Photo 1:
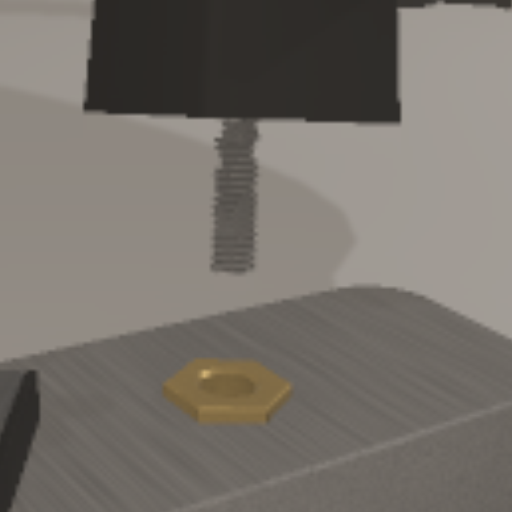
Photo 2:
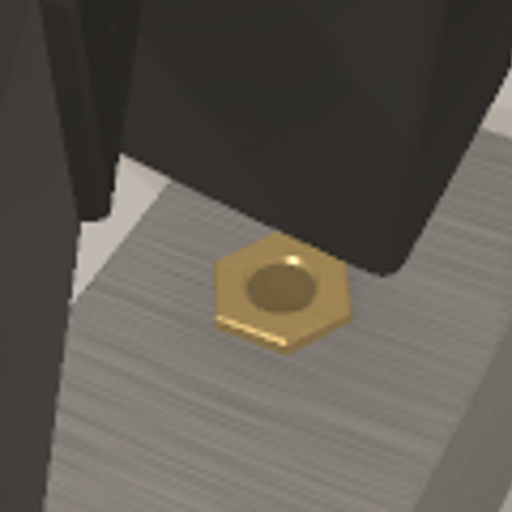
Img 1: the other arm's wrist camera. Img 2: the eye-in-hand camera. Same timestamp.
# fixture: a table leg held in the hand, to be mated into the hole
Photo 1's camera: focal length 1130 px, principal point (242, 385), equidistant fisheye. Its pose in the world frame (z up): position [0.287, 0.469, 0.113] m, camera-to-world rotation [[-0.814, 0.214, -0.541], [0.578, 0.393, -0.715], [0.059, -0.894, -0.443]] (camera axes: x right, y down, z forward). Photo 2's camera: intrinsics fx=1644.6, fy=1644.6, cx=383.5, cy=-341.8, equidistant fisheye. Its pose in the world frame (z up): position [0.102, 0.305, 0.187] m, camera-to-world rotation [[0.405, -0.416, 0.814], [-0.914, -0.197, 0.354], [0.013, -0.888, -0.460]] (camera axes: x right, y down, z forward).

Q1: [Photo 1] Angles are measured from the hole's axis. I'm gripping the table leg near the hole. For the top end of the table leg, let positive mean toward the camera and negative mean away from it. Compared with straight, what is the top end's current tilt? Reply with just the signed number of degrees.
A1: -12
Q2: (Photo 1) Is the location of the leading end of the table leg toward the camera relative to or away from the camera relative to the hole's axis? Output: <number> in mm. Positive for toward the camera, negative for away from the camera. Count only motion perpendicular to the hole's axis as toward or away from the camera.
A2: -3.2
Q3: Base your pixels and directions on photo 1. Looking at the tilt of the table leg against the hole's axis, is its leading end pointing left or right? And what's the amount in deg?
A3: right, 1 degree
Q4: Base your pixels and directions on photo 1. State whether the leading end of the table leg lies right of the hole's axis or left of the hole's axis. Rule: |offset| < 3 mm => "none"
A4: none
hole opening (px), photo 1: (228, 382)
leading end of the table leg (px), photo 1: (232, 271)
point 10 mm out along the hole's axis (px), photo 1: (232, 312)
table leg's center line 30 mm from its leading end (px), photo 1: (241, 38)
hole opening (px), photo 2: (281, 284)
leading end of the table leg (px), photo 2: (294, 214)
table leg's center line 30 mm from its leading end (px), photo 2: (326, 31)
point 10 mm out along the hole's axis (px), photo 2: (278, 223)
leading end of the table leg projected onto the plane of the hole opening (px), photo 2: (297, 302)
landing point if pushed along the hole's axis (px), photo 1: (226, 371)
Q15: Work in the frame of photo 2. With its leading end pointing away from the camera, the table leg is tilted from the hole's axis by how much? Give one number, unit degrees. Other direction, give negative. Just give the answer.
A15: 10
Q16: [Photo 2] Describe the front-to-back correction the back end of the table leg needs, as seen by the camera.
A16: Leaning away from the camera
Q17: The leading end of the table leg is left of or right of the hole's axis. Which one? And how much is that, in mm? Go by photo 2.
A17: right, 1.7 mm
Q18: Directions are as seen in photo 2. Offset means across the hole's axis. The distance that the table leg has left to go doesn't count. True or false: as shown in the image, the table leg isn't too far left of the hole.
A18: True
